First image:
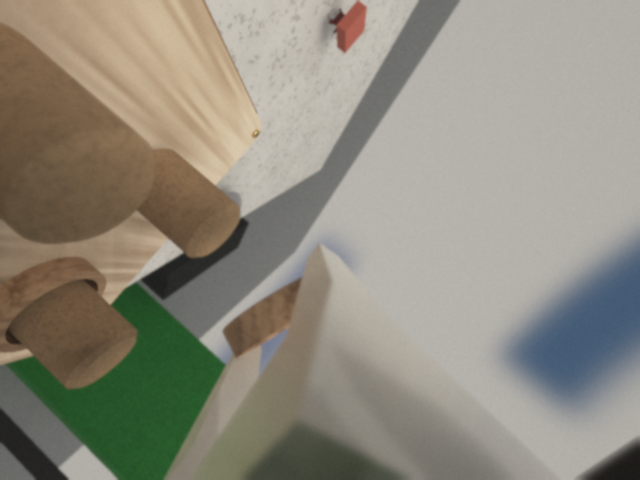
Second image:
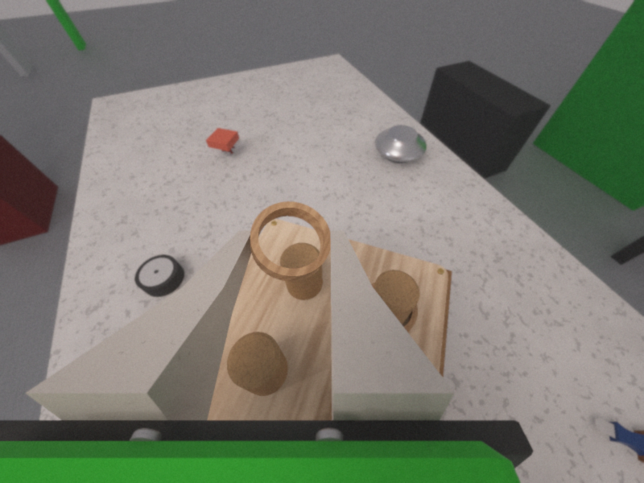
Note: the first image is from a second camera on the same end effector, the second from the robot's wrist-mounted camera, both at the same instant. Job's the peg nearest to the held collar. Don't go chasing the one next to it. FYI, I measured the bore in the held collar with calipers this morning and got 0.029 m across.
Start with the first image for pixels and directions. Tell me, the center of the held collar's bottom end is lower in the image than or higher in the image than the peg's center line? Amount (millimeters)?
3.8 mm lower

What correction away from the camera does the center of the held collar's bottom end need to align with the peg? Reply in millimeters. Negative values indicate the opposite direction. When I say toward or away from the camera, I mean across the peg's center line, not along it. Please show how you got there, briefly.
The first image: leading end at (275, 300), peg at (218, 234)
The second image: leading end at (289, 243), peg at (300, 258)
Let g be the gap along the axis, d the offset away from the first image's camera, and s the offset downward in the first image
s ≈ 3.8 mm
In the first image it looks 26.0 mm out along the axis: 0.94 g + 0.33 d - 0.01 s = 26.0
In the second image it looks -3.9 mm across the axis (right is positive): 0.64 d + 0.77 s = -3.9
Solving: g = 31.4 mm, d = -10.7 mm
=> 10.7

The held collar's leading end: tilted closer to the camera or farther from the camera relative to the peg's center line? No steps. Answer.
Farther

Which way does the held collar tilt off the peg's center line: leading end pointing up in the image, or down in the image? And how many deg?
18° up
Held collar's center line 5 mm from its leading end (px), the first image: (284, 314)
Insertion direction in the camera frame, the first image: [-0.76, -0.64, 0.10]
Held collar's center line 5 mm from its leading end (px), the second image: (291, 239)
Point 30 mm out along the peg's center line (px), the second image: (295, 226)
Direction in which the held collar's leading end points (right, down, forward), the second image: [-0.25, 0.41, 0.88]
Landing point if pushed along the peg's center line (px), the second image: (296, 275)
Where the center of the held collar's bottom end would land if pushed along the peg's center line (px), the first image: (202, 235)

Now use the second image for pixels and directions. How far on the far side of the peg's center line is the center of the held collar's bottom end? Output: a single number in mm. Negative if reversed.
-10.5

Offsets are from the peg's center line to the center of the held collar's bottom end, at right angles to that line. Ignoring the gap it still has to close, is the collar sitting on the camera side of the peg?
Yes

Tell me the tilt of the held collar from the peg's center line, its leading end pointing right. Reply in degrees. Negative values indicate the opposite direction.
-12

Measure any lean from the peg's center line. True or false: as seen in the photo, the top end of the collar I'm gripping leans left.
False
